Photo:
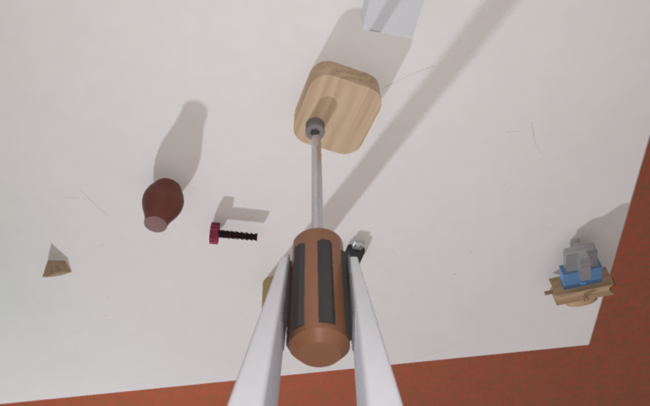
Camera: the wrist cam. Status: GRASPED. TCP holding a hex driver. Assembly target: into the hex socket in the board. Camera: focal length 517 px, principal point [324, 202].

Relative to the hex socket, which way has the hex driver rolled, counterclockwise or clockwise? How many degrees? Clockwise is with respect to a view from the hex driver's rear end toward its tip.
Unclear from this view: somewhere between 24 deg clockwise and 7 deg counterclockwise. A closer look or another angle would help.
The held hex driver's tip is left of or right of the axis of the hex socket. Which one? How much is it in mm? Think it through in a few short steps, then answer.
Tip at [316, 138], hex socket at [315, 132]
Gap along the axis ≈ 10.7 mm
Pushed straight in, it lands at [316, 126]
Its miss has a component of 1.1 px right
Scale that way ≈ 1.93 px/mm
Offset = 1.1 / 1.93 = 0.6 mm
Answer: right, 0.6 mm
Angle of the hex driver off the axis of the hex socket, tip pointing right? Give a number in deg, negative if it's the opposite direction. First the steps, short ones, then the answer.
Tip at [316, 138]
50 mm back along its center line: [317, 201]
If it were straight, that would be at [315, 205]
The difference has a component of 1.7 px right
At about 2.34 px/mm, that's 1.7 / 2.34 = 0.7 mm
Its rear end leans asin(0.7 / 50) = 1° that way, so its tip points left
Answer: -1
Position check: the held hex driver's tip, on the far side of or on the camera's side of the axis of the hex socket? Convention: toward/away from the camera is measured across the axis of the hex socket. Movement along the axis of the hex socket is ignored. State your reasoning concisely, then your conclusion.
Tip at [316, 138], hex socket at [315, 132]
Gap along the axis ≈ 10.7 mm
Pushed straight in, it lands at [316, 126]
Its miss has a component of 6.6 px towards the camera
Scale that way ≈ 1.61 px/mm
Offset = 6.6 / 1.61 = 4.1 mm
Answer: camera's side
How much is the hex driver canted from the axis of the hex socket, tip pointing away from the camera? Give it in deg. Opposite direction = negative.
+3
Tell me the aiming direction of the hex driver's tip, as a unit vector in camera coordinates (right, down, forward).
[-0.02, -0.64, 0.77]
